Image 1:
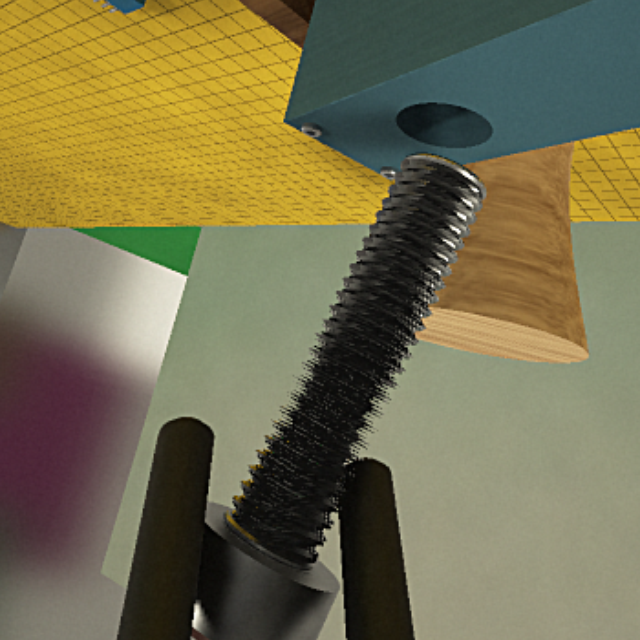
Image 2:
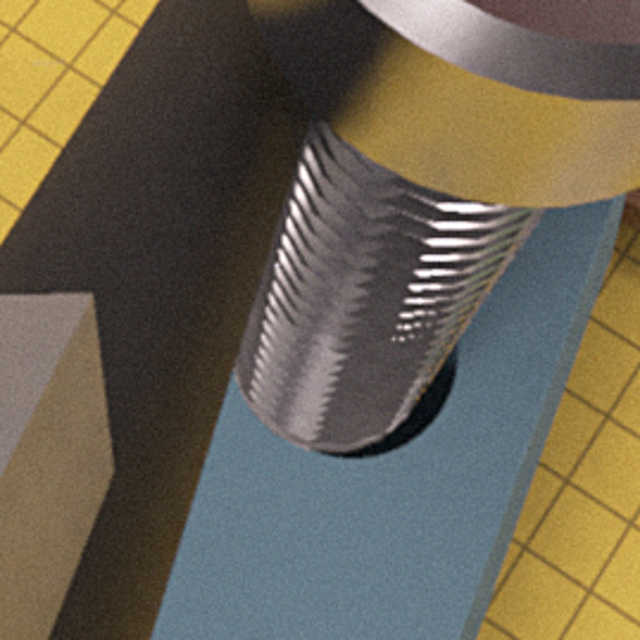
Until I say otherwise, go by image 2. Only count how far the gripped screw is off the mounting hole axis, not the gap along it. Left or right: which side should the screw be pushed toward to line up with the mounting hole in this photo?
right

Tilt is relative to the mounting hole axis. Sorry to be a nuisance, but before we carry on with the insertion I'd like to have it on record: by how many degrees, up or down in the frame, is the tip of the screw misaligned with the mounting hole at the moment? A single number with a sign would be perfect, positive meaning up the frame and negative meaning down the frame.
-6°

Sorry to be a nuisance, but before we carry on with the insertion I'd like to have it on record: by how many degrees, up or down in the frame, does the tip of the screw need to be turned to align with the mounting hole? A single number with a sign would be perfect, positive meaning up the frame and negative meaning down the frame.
+6°

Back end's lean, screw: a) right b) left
a

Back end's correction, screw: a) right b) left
b

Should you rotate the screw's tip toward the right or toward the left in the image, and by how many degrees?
Toward the right, 13°

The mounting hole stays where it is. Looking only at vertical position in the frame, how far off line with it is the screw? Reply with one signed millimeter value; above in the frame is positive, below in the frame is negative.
-2.1 mm
